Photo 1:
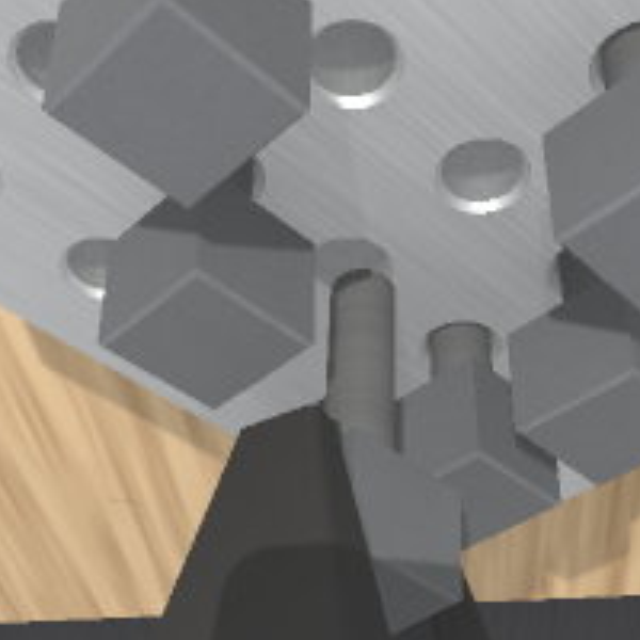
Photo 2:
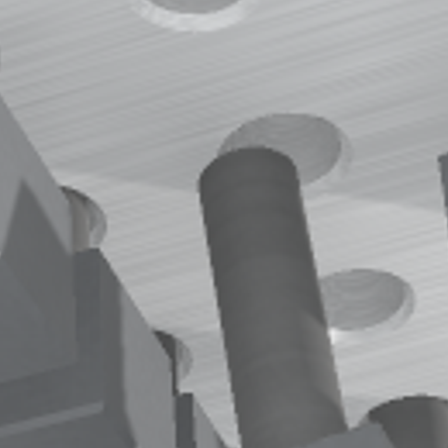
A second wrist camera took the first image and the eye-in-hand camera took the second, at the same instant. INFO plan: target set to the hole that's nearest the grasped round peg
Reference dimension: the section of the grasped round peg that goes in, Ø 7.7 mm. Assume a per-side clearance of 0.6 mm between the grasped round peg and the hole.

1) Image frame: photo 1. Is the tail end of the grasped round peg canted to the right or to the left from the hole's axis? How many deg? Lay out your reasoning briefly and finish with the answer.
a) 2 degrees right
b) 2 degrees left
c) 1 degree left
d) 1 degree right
Tip at (363, 293)
30 mm back along its center line: (357, 495)
If it were straight, that would be at (366, 505)
The difference has a component of 8.9 px to the left
At about 9.45 px/mm, that's 8.9 / 9.45 = 0.9 mm
Its tail end leans asin(0.9 / 30) = 2° that way, so its tip points to the right
Answer: b

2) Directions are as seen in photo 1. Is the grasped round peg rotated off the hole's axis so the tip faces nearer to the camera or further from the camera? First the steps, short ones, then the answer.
Tip at (363, 293)
30 mm back along its center line: (357, 495)
If it were straight, that would be at (366, 505)
The difference has a component of 9.1 px nearer to the camera
At about 5.18 px/mm, that's 9.1 / 5.18 = 1.8 mm
Its tail end leans asin(1.8 / 30) = 3° that way, so its tip points further from the camera
Answer: Further

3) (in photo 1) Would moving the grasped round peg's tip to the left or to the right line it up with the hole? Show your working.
Tip at (363, 293), hole at (348, 269)
Gap along the axis ≈ 1.4 mm
Pushed straight in, it lands at (362, 283)
Its miss has a component of 14.4 px to the right
Scale that way ≈ 8.45 px/mm
Offset = 14.4 / 8.45 = 1.7 mm
Answer: Left

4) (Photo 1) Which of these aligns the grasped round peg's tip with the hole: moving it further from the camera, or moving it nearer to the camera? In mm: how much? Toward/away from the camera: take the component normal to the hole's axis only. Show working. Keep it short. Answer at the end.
Photo 1: tip at (363, 293), hole at (348, 269)
Photo 2: tip at (247, 181), hole at (284, 160)
Let g be the gap along the axis, d the offset away from photo 1's camera, and s the offset to the right in photo 1
s ≈ 1.7 mm
In photo 1 it looks 2.7 mm out along the axis: 0.73 g + 0.69 d - 0.01 s = 2.7
In photo 2 it looks 1.2 mm out along the axis: 0.76 g - 0.33 d + 0.56 s = 1.2
Solving: g = 1.4 mm, d = 2.5 mm
Answer: 2.5 mm nearer
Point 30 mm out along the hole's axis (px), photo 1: (349, 481)
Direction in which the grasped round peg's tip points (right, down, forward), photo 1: [0.04, -0.82, 0.57]
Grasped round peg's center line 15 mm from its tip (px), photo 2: (276, 340)
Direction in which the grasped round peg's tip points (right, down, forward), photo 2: [-0.15, -0.87, 0.48]
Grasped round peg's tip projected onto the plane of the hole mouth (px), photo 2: (246, 166)
